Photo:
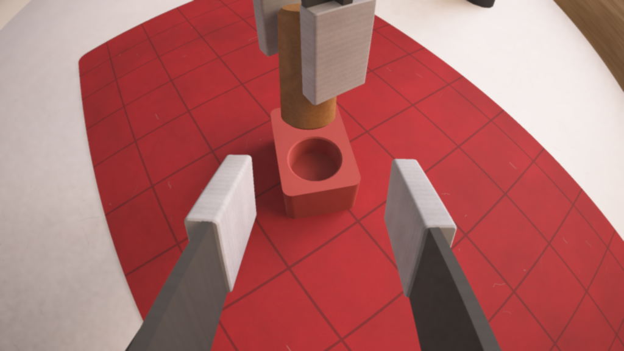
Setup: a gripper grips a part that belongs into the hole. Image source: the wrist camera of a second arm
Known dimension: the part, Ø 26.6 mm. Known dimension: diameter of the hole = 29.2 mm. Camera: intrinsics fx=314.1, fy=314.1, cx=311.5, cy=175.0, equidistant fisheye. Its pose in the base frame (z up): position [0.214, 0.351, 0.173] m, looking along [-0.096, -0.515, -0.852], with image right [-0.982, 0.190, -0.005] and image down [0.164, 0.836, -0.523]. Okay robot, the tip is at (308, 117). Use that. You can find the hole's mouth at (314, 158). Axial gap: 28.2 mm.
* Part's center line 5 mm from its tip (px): (308, 108)
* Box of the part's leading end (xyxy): [285, 107, 330, 129]
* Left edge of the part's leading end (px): (285, 117)
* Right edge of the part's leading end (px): (330, 118)
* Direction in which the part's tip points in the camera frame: [-0.01, 0.76, 0.65]
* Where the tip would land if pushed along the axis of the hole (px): (308, 151)
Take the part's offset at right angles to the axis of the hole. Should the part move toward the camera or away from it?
toward
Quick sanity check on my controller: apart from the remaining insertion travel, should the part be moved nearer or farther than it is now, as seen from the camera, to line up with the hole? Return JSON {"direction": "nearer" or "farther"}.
{"direction": "nearer"}
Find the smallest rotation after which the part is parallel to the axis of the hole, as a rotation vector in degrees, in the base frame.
[-18, 4, 0]
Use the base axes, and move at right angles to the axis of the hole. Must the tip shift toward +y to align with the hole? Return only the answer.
Yes
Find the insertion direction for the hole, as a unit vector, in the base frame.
[0.00, 0.00, -1.00]
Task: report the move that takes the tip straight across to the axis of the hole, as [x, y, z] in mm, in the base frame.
[-2.5, 5.1, 0.0]
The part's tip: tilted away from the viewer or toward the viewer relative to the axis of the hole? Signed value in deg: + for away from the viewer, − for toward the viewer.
-18
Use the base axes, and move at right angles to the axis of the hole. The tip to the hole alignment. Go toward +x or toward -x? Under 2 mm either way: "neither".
-x
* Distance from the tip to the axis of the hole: 0.0056 m
